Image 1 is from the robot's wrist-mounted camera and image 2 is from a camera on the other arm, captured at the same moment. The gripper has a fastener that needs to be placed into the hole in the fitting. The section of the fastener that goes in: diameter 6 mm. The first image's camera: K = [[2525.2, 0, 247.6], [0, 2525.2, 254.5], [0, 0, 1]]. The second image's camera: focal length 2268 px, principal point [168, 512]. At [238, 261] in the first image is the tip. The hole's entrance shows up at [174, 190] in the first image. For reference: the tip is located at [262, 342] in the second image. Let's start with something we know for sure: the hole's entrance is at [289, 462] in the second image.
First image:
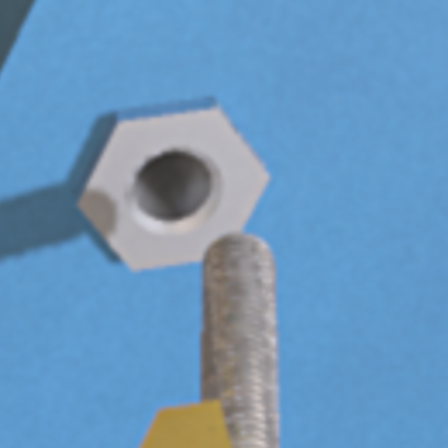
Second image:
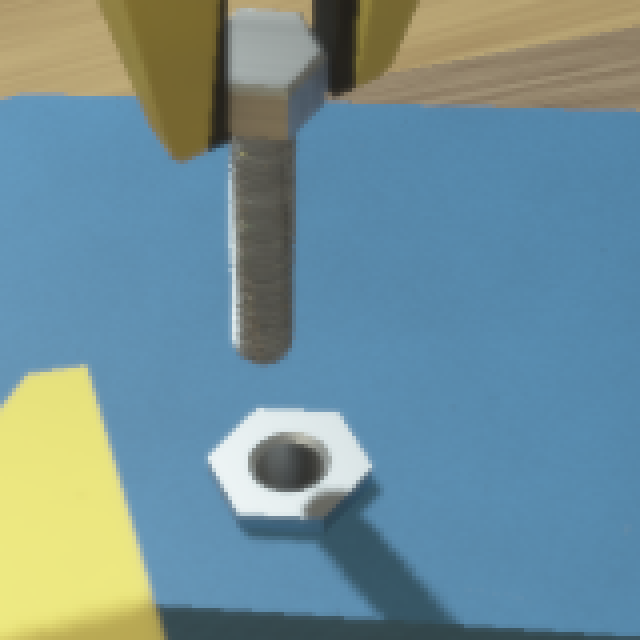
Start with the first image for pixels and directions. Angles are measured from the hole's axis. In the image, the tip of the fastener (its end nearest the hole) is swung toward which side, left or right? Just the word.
right
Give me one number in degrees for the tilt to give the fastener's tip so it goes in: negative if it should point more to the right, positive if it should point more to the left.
+10°
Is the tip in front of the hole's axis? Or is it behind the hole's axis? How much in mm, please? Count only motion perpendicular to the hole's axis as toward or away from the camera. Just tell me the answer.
0.1 mm in front
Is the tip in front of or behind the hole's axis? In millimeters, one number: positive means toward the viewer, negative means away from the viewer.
0.1
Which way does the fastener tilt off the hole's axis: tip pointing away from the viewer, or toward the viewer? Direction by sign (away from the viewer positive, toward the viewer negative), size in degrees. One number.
4
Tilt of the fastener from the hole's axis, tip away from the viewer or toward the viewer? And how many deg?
4° away
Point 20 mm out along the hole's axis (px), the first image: [216, 307]
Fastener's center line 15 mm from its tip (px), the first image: [238, 357]
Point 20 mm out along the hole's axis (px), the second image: [279, 319]
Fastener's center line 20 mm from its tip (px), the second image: [262, 213]
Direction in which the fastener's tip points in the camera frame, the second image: [0.04, 0.52, 0.85]
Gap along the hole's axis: 14.8 mm
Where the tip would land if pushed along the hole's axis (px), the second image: [270, 446]
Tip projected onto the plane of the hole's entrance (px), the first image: [205, 177]
